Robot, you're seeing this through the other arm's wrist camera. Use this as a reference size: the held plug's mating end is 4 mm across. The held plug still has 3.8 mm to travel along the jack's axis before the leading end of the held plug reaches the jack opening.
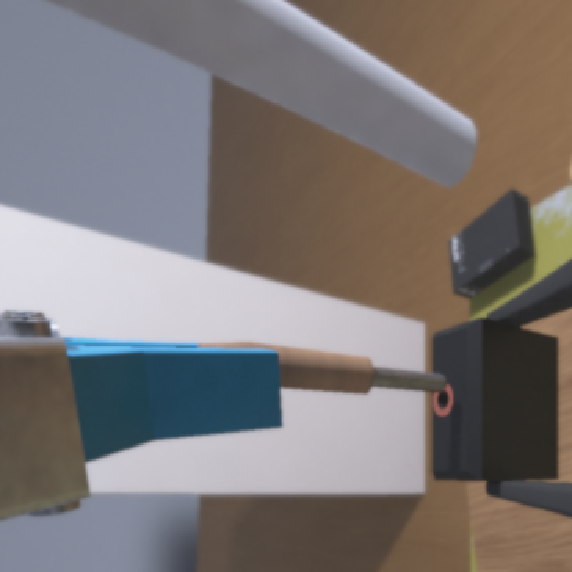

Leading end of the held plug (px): (442, 383)
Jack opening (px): (443, 399)
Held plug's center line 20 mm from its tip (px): (355, 374)
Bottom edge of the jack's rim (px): (442, 409)
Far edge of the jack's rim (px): (437, 398)
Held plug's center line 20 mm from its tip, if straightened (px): (357, 371)
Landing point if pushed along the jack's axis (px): (457, 385)

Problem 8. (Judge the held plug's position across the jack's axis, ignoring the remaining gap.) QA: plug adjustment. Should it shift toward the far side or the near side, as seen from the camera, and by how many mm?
Far side, 4.6 mm

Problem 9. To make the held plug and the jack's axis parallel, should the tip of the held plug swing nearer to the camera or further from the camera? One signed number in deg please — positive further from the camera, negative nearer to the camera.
1

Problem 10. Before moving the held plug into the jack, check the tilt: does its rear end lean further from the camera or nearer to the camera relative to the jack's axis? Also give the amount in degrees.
Further, 1°
